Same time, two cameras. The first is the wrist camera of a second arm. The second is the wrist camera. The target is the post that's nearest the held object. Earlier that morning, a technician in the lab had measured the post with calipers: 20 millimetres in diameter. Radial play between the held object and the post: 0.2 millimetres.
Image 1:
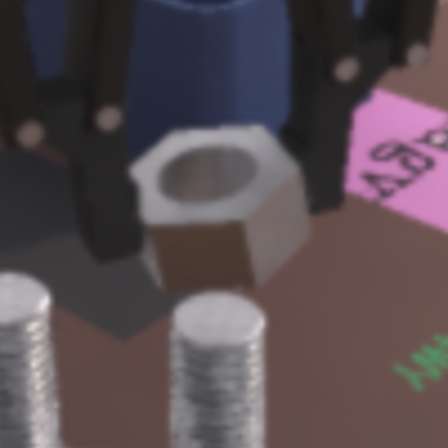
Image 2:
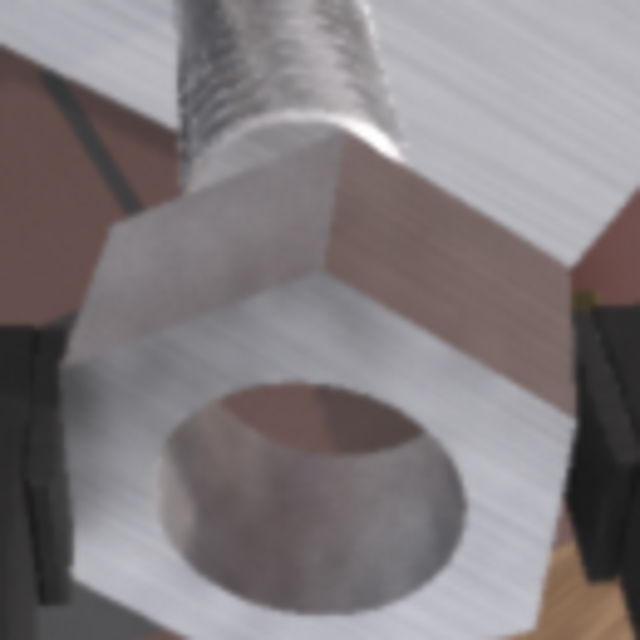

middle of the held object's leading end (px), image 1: [221, 242]
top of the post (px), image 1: [217, 317]
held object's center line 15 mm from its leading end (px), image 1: [208, 181]
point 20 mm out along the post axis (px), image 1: [216, 236]
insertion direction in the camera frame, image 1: [0.06, 0.88, 0.47]
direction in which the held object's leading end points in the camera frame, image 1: [0.23, 0.83, 0.51]
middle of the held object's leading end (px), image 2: [333, 348]
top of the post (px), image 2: [299, 216]
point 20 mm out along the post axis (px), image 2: [320, 365]
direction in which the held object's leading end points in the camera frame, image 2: [0.19, -0.58, 0.79]
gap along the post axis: 18.3 mm
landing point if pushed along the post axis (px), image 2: [313, 213]
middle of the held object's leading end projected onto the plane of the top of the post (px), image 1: [221, 316]

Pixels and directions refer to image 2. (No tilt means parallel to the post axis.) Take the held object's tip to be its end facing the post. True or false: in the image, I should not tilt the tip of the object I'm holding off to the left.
False

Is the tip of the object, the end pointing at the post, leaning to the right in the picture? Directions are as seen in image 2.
Yes

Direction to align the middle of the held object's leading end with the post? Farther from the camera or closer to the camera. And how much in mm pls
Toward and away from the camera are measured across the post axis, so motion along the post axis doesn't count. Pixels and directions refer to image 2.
0.0 mm
